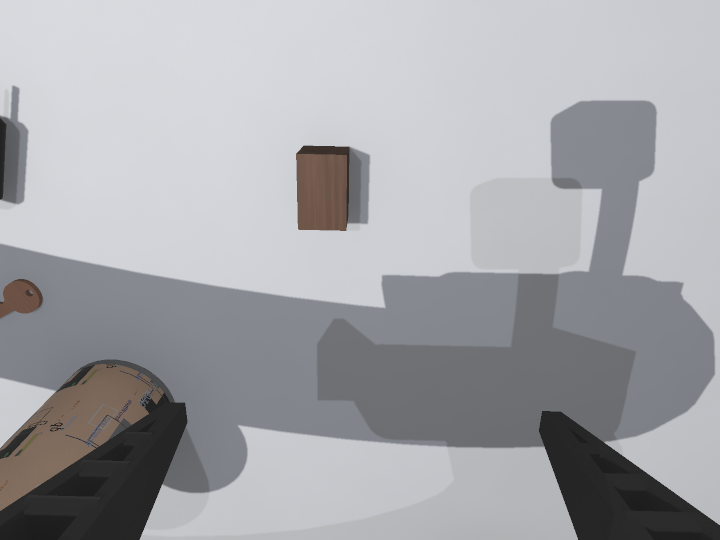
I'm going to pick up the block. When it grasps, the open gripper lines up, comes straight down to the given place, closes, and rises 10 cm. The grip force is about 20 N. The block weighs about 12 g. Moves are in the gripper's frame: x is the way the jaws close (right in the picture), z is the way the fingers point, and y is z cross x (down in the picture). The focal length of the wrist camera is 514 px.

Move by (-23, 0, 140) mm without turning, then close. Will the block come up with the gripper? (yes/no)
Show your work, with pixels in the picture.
Open fingertips: (235, 235) and (405, 239)
Their height above the table: 9 mm
Way in: clear.
Between the pads: nothing. They close 6 mm to the side of it.
Answer: no
